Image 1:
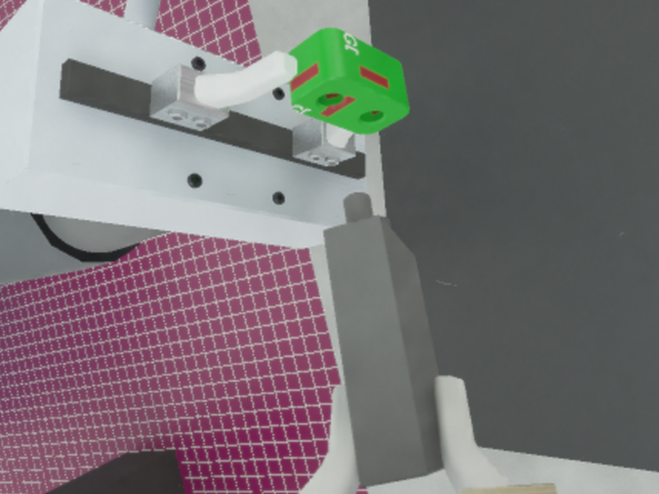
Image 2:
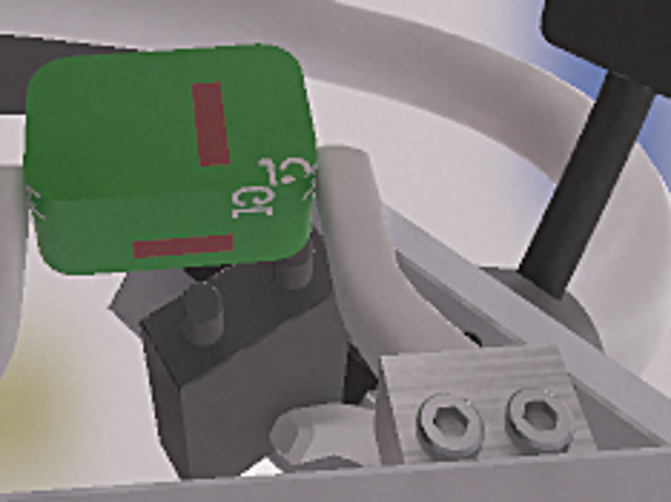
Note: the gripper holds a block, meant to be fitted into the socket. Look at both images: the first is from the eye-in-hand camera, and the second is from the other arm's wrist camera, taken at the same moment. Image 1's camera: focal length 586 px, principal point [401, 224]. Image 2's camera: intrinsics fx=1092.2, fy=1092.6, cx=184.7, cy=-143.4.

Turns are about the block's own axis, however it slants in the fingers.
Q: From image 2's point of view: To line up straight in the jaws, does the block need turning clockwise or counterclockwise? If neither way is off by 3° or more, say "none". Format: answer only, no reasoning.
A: Counterclockwise
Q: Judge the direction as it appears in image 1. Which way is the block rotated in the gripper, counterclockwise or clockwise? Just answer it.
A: Counterclockwise
